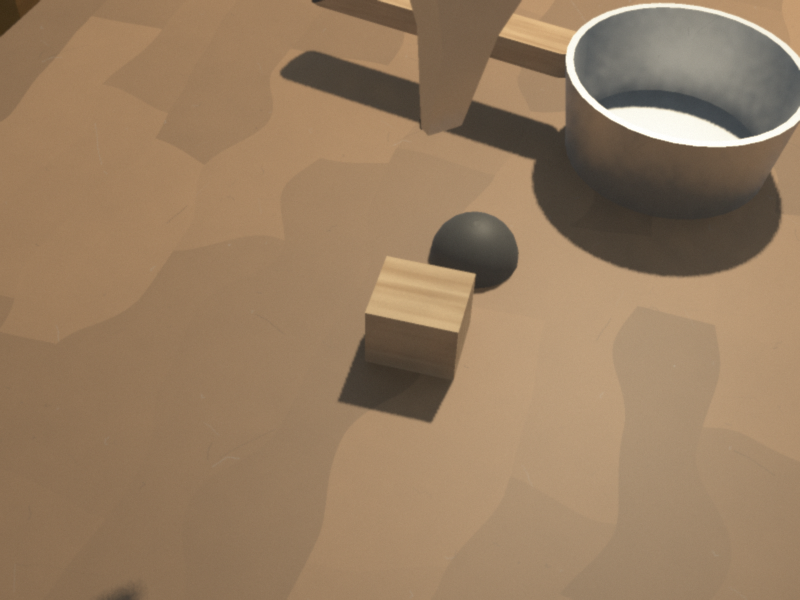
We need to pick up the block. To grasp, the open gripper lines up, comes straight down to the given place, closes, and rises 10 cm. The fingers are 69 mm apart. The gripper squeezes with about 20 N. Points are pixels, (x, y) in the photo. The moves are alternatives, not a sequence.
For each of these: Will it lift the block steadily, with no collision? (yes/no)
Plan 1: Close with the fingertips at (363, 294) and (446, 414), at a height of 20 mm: no
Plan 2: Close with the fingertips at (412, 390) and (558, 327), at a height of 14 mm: no
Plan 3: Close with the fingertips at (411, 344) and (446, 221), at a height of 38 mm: no
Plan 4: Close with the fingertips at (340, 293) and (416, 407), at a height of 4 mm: no
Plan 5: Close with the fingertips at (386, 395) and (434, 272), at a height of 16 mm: yes
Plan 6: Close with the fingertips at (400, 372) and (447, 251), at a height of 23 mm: yes
